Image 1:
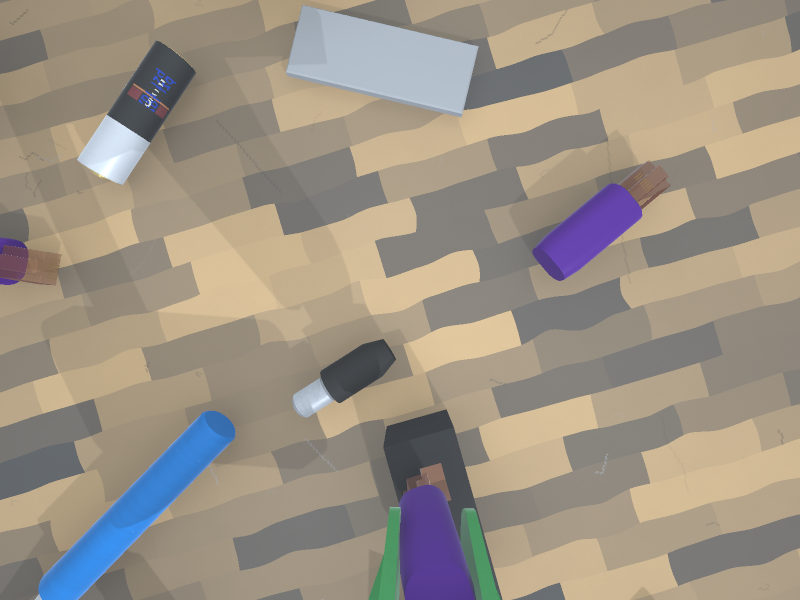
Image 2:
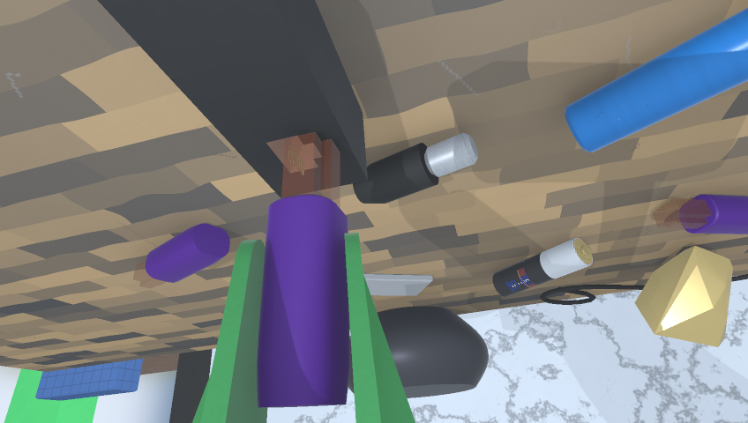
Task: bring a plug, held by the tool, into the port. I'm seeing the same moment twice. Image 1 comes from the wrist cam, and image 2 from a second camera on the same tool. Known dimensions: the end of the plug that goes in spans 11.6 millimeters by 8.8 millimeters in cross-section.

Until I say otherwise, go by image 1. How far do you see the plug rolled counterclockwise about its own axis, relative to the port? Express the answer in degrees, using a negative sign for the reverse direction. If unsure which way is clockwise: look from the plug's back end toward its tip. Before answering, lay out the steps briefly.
Across its tip, its midline runs from (408, 498) to (435, 488)
Matched to the port, that would run from (408, 497) to (435, 489)
So it's rolled about 2° counterclockwise
Final answer: +2
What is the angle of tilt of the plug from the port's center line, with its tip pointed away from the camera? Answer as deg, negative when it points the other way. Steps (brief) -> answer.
If it were straight, the plug would be seen about 26° from end-on
It's seen about 22° from end-on
Its back end leans 26 - 22 = 4° towards the camera, so its tip points away from the camera
Final answer: +4
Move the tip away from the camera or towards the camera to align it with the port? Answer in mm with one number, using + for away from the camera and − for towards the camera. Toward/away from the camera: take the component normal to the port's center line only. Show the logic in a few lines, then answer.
Image 1: tip at (421, 493), port at (435, 484)
Image 2: tip at (311, 149), port at (293, 155)
Let g be the gap along the axis, d the offset away from image 1's camera, and s the offset to the right in image 1
s ≈ -4.5 mm
In image 1 it looks 1.9 mm out along the axis: 0.42 g + 0.91 d + 0.04 s = 1.9
In image 2 it looks -1.4 mm out along the axis: 0.8 g - 0.57 d + 0.17 s = -1.4
Solving: g = 0.6 mm, d = 2.0 mm
Final answer: -2.0
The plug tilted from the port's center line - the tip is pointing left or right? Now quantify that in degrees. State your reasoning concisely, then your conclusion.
Tip at (421, 493)
30 mm back along its center line: (431, 546)
If it were straight, that would be at (427, 554)
The difference has a component of 5.1 px right
At about 4.26 px/mm, that's 5.1 / 4.26 = 1.2 mm
Its back end leans asin(1.2 / 30) = 2° that way, so its tip points left
Final answer: left, 2°
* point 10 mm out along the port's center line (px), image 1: (438, 500)
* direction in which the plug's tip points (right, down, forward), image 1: [-0.03, 0.08, 1.00]
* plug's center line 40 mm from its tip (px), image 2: (305, 342)
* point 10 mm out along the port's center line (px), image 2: (292, 194)
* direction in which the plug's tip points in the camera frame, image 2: [-0.04, -0.90, 0.43]
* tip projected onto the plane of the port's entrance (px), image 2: (311, 147)
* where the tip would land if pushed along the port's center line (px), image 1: (421, 492)
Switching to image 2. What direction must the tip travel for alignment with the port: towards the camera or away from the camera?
away
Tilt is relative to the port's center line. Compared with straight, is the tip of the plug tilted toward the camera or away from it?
The tip is tilted 4° toward the camera.
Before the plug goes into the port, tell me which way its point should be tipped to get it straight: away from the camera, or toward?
Away
